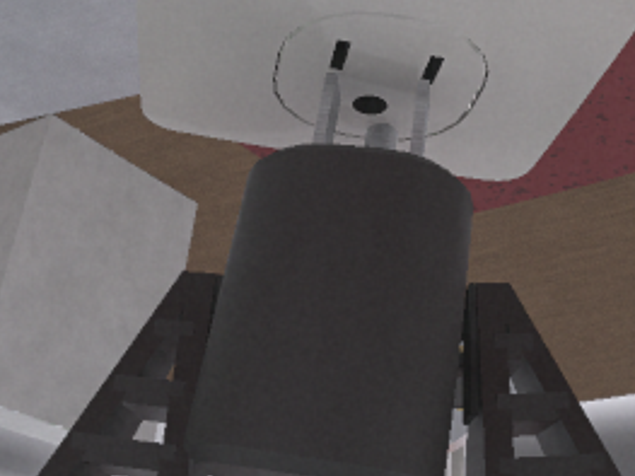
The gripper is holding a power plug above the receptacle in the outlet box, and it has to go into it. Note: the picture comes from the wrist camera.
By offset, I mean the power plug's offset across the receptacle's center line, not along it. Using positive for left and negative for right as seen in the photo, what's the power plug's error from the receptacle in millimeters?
-0.6 mm
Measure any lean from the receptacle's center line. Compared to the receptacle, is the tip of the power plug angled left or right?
Right.
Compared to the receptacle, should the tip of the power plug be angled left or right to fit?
Left.
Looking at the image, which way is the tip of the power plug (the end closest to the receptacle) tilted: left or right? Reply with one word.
right
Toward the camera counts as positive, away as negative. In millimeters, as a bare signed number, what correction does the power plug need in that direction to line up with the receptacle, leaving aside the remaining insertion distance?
5.1
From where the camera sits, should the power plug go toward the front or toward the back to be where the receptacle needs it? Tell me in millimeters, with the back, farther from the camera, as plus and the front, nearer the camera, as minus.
-5.1 mm
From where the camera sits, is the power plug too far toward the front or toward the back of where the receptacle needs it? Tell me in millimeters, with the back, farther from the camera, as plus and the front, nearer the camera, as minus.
+5.1 mm
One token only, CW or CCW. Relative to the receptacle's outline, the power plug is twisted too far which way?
CCW
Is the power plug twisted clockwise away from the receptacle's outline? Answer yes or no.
No
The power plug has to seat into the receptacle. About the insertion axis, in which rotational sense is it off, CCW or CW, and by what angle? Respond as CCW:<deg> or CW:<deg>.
CCW:15
